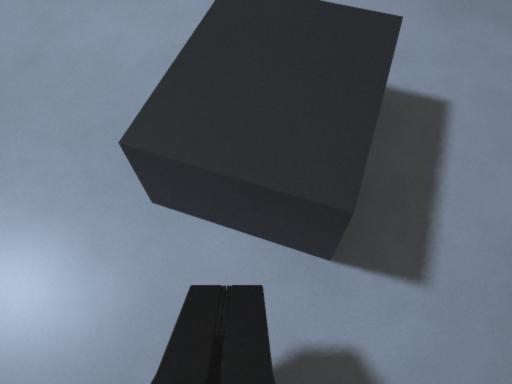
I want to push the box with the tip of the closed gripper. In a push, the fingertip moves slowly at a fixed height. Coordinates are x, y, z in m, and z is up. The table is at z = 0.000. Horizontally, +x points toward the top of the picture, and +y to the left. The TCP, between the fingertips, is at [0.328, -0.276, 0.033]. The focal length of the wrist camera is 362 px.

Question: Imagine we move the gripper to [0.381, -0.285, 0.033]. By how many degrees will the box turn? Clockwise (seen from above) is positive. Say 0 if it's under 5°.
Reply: 0

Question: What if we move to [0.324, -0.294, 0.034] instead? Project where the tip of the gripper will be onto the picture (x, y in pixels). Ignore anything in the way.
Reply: [290, 329]

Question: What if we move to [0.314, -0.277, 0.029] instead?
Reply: [230, 370]

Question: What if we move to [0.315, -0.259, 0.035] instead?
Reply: [164, 367]

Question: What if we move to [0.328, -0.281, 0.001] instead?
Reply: [248, 334]

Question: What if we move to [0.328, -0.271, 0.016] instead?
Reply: [218, 327]

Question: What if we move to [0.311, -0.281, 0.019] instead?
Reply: [246, 383]
